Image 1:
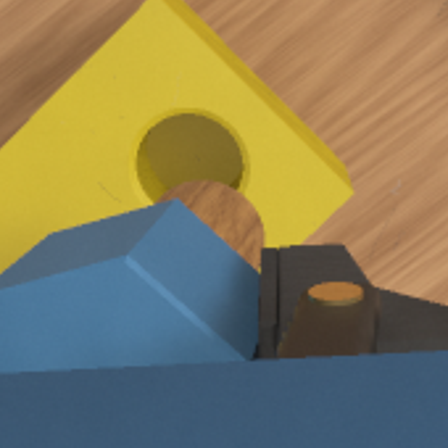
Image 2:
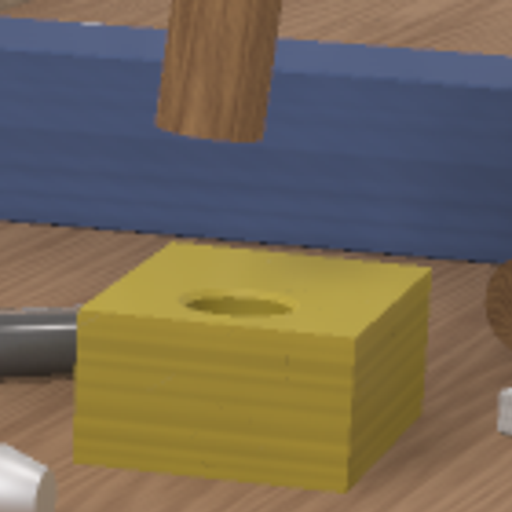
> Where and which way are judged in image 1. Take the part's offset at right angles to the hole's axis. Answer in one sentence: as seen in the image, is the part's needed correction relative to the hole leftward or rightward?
Its needed correction is leftward.
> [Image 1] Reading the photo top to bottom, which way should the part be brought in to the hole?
Toward the top
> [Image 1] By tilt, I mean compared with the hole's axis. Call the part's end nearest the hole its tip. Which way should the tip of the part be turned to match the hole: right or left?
Left
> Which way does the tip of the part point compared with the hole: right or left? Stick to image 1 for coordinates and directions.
Right
